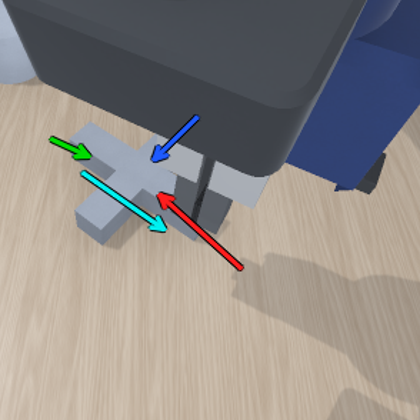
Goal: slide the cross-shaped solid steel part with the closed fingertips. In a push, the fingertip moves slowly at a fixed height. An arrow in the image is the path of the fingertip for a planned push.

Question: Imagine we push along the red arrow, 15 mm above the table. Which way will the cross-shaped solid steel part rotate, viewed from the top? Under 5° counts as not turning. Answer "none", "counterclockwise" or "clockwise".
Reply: none
